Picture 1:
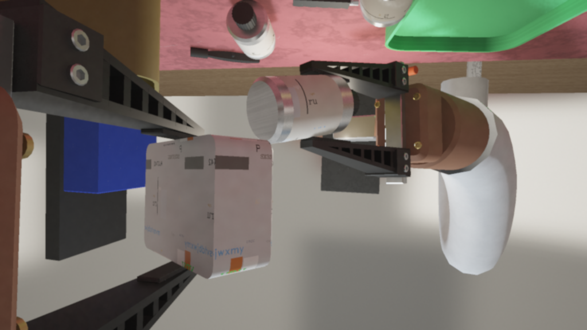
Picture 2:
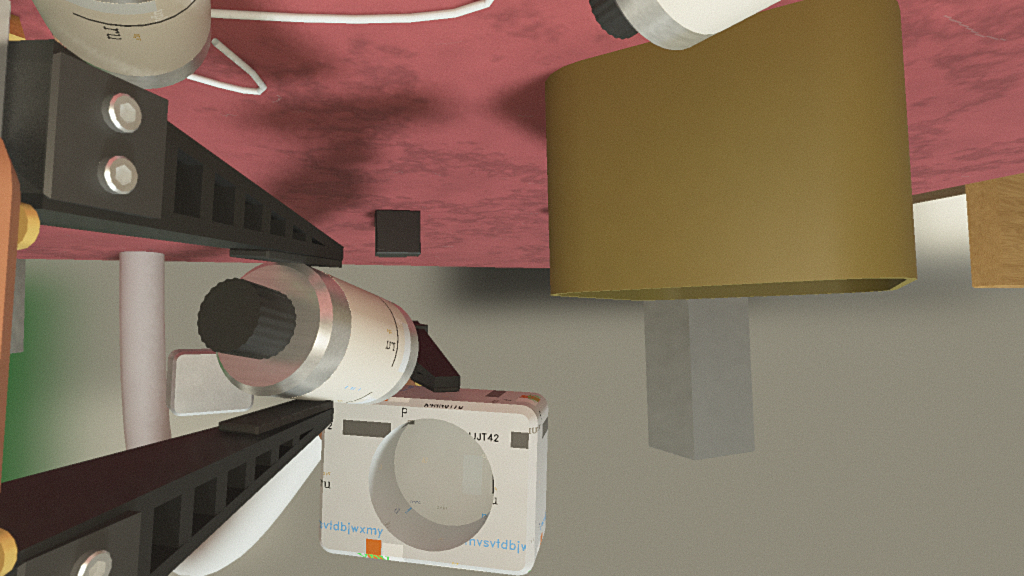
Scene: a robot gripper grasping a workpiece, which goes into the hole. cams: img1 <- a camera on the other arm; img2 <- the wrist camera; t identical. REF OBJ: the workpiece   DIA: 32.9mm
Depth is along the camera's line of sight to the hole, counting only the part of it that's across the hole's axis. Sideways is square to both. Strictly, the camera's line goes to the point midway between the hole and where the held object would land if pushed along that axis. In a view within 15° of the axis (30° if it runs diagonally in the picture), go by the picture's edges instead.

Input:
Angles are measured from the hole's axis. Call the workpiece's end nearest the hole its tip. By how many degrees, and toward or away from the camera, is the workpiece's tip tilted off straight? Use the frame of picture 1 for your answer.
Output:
5 degrees, away from the camera.

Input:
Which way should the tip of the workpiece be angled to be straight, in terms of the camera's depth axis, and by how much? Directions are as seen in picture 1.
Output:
Toward the camera, 5°

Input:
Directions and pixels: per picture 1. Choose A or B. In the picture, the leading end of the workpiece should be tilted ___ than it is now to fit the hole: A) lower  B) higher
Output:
B

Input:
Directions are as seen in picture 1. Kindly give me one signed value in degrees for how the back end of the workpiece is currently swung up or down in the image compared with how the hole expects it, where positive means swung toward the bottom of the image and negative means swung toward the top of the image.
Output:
-12°

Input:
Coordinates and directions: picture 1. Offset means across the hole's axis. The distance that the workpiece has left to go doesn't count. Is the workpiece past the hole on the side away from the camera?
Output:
No

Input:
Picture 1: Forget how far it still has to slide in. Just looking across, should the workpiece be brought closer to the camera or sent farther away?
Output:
farther away

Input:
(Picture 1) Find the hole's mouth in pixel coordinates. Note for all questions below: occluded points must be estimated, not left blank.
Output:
[226, 197]

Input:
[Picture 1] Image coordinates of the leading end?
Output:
[261, 111]

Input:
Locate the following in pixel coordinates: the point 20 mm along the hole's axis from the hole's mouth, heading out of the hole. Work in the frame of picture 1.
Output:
[258, 196]

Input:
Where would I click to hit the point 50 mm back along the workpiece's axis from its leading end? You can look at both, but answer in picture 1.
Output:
[335, 104]

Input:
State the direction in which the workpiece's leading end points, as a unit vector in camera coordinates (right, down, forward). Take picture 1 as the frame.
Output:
[-0.79, 0.18, -0.58]

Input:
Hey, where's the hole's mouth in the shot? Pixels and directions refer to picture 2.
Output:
[430, 484]

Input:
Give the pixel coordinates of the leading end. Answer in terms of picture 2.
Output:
[373, 351]

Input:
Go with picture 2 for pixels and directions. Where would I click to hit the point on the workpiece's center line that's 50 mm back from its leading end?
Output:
[265, 324]

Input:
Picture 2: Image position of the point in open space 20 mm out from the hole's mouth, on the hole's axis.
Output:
[407, 506]

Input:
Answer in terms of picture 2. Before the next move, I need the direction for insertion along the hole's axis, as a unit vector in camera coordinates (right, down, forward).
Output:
[0.19, 0.03, 0.98]

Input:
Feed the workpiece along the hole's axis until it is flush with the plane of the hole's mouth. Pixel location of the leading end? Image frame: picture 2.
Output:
[384, 349]

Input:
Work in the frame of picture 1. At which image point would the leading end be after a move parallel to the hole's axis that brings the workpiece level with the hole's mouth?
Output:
[247, 108]

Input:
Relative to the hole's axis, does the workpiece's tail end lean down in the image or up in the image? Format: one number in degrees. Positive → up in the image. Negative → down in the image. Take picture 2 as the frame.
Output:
13

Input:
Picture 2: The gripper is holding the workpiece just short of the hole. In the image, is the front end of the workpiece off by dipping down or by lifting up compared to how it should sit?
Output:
down
